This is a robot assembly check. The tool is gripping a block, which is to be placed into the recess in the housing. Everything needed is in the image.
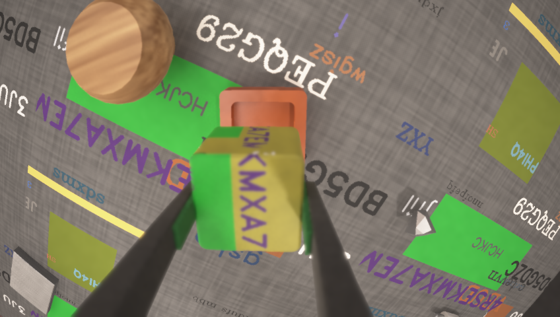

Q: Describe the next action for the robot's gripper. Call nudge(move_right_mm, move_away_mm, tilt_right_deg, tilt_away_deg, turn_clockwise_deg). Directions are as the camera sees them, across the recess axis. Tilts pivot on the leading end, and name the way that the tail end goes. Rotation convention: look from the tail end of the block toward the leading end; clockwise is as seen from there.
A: nudge(-0.3, -0.2, 0, 0, 0)
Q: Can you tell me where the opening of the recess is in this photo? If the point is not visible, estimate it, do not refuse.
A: (262, 132)
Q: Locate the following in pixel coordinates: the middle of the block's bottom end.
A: (255, 166)
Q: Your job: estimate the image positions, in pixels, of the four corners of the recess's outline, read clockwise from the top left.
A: (230, 101), (295, 102), (293, 162), (232, 162)
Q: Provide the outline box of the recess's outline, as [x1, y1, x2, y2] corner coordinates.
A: [230, 101, 295, 162]
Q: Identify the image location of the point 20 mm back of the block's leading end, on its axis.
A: (250, 190)
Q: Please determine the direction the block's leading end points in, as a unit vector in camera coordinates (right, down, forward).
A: [0.00, -0.33, 0.94]
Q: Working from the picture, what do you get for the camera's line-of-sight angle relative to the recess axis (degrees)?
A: 15
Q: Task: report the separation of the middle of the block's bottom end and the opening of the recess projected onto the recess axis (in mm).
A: 45.7
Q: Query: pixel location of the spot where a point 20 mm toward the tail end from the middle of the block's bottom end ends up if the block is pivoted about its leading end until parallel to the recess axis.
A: (250, 190)
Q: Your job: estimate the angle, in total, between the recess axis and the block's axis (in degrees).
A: 0
